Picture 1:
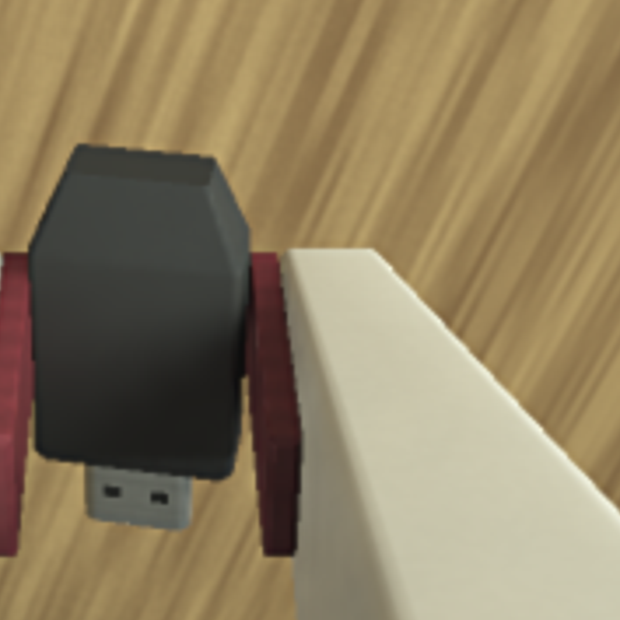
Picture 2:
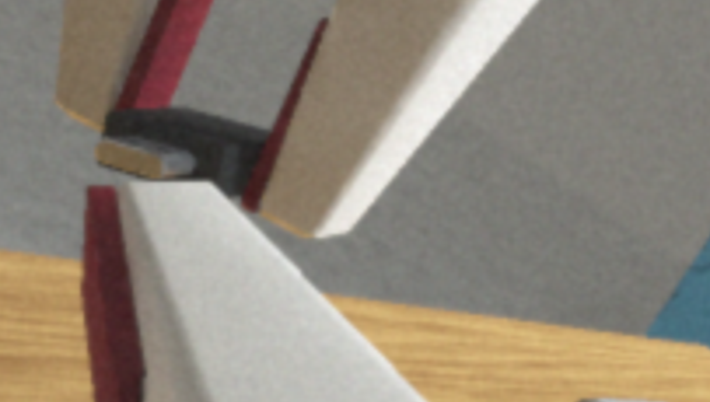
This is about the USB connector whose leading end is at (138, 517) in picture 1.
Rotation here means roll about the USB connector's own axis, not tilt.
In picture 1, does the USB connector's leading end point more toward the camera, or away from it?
Away

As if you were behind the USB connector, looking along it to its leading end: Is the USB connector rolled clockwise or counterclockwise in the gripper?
Clockwise

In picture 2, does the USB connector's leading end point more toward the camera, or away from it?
Toward

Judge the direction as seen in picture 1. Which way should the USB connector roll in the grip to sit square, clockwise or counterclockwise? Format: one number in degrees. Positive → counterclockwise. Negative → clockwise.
10

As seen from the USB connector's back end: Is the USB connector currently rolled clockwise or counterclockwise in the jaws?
Clockwise

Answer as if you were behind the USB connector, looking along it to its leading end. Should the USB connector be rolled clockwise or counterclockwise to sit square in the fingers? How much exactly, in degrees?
Counterclockwise, 10°
